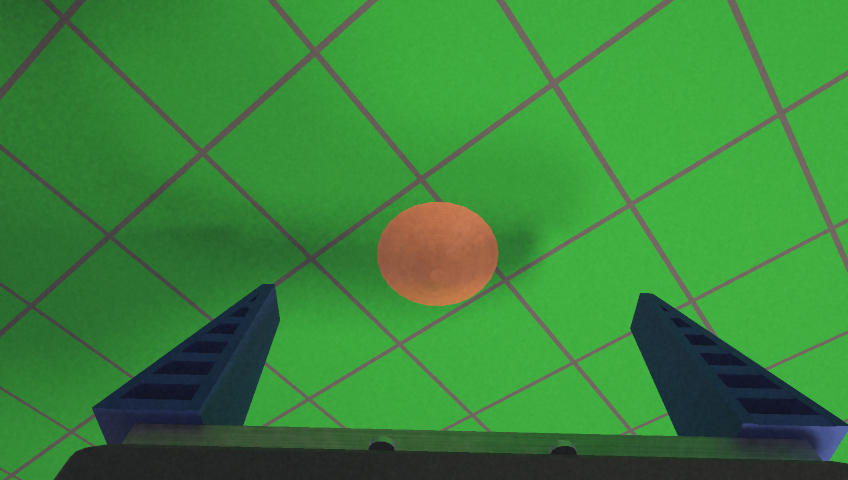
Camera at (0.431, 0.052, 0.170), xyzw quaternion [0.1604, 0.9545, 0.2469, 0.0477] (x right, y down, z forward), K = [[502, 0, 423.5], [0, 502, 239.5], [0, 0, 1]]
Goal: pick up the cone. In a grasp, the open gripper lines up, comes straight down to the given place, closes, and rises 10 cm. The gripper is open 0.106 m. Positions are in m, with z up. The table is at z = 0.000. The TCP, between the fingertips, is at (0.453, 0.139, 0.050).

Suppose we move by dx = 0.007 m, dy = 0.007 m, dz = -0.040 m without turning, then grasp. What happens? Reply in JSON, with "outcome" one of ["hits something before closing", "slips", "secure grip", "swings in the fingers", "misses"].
{"outcome": "slips"}

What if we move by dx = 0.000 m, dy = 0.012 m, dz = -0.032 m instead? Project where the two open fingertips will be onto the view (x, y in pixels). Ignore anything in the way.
(316, 275) and (608, 282)

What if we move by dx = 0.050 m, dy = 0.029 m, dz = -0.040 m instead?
(226, 331) and (485, 337)
